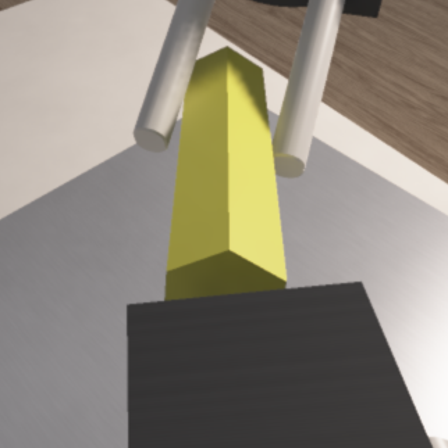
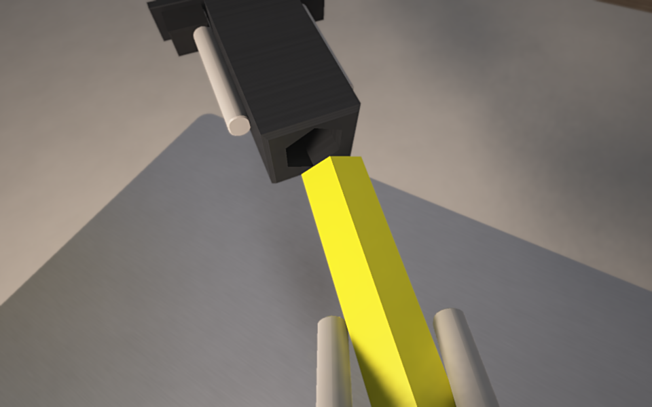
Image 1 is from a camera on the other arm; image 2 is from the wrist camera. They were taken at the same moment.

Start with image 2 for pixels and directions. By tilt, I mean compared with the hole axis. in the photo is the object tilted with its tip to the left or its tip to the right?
right
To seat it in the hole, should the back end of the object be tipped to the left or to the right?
right
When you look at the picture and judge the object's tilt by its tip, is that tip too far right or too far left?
The tip is too far right.
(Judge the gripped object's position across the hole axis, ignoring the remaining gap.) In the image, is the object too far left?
No
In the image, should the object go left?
Yes
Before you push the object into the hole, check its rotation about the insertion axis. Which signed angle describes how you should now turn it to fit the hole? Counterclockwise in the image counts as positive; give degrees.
-8°
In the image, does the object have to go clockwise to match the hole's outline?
Yes.
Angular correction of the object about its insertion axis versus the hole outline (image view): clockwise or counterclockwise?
clockwise
